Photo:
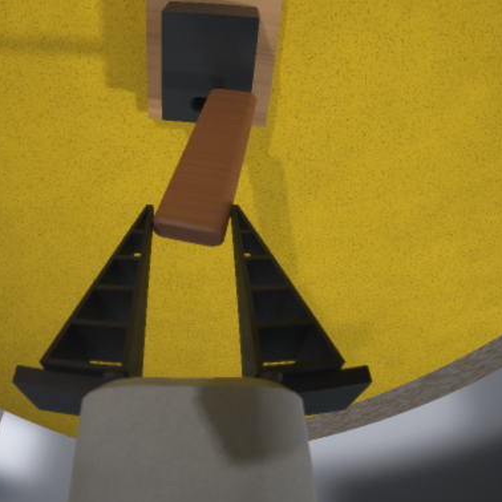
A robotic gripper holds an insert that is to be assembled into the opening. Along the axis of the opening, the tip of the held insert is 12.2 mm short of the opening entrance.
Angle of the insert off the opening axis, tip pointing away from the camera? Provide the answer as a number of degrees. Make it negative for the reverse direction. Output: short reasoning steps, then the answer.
If it were straight, the insert would be seen about 27° from end-on
It's seen about 30° from end-on
Its rear end leans 30 - 27 = 3° away from the camera, so its tip points towards the camera
Answer: -3
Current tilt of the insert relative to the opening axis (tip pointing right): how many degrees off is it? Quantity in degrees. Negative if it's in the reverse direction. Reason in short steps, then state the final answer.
Tip at (233, 97)
50 mm back along its center line: (217, 145)
If it were straight, that would be at (231, 143)
The difference has a component of 14.2 px left
At about 2.04 px/mm, that's 14.2 / 2.04 = 7.0 mm
Its rear end leans asin(7.0 / 50) = 8° that way, so its tip points right
Answer: +8
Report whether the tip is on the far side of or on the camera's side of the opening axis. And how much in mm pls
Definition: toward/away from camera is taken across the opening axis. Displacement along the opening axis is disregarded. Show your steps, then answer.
Tip at (233, 97), opening at (212, 106)
Gap along the axis ≈ 12.2 mm
Pushed straight in, it lands at (233, 88)
Its miss has a component of 19.3 px towards the camera
Scale that way ≈ 1.4 px/mm
Offset = 19.3 / 1.4 = 13.8 mm
Answer: 13.8 mm to the camera's side
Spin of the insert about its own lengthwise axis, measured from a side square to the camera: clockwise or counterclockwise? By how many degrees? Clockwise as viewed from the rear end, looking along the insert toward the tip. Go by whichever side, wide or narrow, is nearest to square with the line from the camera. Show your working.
Across its tip, its midline runs from (211, 94) to (254, 100)
Square to the camera, that would run from (212, 90) to (253, 104)
So it's rolled about 13° counterclockwise
Answer: 13° counterclockwise
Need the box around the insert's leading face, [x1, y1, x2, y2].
[211, 89, 254, 105]
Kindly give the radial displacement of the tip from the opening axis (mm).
18.4
